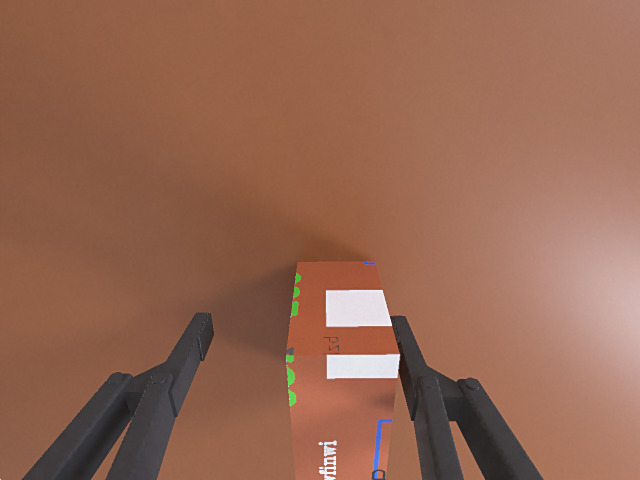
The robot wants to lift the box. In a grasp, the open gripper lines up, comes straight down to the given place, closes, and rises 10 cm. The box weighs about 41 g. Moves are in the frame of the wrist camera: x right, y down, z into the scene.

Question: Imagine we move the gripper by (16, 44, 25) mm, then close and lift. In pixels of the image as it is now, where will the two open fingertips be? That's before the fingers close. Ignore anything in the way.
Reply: (257, 394) and (409, 396)

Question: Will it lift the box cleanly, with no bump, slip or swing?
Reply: Yes
